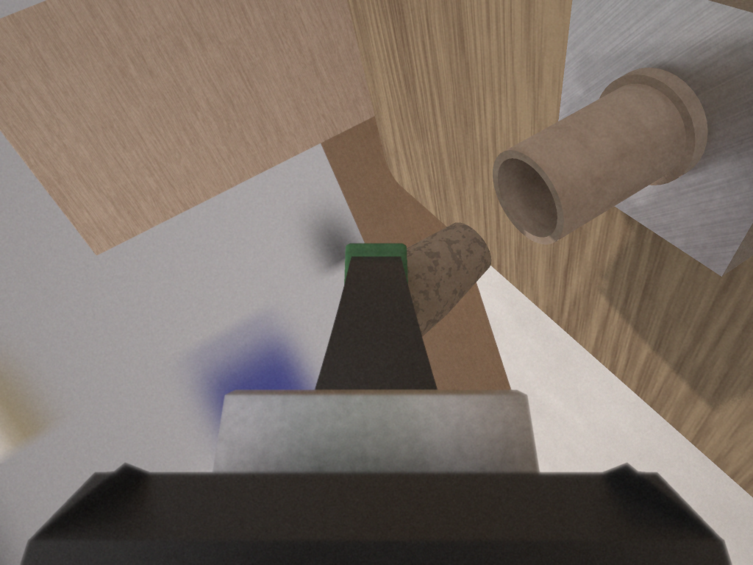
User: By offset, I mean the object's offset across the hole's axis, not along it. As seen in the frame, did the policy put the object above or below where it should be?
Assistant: Below

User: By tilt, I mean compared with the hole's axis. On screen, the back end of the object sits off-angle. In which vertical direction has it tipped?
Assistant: Down

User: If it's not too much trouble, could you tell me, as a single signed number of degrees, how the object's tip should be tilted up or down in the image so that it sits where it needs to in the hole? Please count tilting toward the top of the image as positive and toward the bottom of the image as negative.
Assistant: -7°

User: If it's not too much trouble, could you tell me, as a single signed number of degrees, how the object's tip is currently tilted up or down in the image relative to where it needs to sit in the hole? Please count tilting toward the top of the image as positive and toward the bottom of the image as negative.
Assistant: +7°

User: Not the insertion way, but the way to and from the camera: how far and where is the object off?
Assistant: 16 mm too far from the camera

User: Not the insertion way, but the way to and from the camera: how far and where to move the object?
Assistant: 16 mm closer to the camera

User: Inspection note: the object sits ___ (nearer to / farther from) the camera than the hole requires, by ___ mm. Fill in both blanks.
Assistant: Farther from, 16 mm

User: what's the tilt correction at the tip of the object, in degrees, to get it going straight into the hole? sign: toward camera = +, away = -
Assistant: +9°
